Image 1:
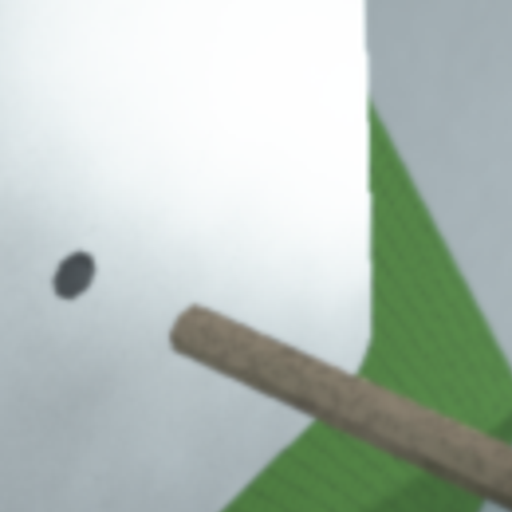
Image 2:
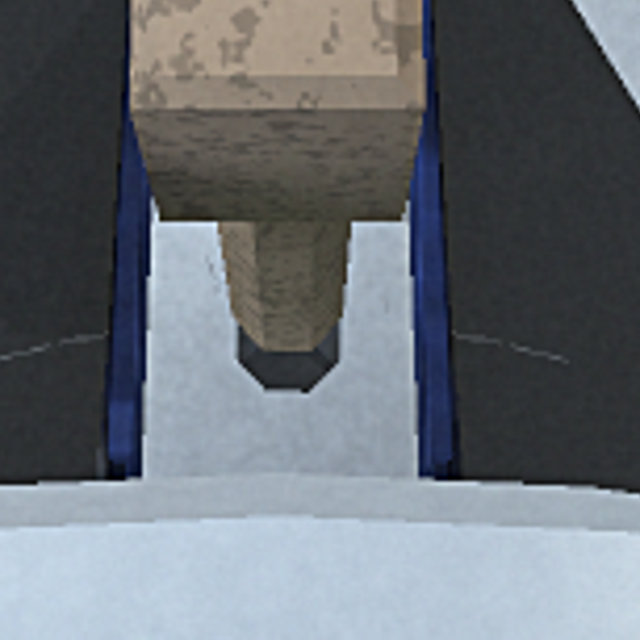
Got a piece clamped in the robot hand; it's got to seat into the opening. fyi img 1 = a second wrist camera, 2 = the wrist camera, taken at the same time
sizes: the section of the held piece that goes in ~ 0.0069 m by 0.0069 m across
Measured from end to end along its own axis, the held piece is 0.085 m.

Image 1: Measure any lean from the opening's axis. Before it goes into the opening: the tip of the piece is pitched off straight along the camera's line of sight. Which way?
Away from the lens
